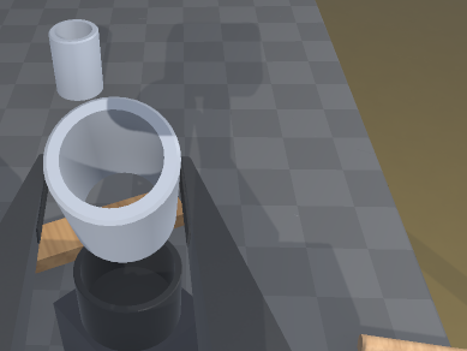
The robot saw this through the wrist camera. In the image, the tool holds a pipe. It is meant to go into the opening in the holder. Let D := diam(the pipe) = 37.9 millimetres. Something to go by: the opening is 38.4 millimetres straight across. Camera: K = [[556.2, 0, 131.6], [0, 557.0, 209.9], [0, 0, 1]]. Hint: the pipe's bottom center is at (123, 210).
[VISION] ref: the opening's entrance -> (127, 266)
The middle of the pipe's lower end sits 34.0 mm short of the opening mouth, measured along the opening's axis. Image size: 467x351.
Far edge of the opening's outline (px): (125, 231)
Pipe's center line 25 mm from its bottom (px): (118, 187)
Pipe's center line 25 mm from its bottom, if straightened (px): (119, 156)
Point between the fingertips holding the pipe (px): (114, 160)
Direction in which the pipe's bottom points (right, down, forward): [0.05, 0.29, 0.96]

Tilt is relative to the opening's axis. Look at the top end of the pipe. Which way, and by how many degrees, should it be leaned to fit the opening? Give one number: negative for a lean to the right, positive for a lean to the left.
-3°

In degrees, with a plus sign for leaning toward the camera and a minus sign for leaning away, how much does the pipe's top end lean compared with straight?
+28°

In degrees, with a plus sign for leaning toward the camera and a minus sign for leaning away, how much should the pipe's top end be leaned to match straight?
-28°
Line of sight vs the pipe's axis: 17 degrees
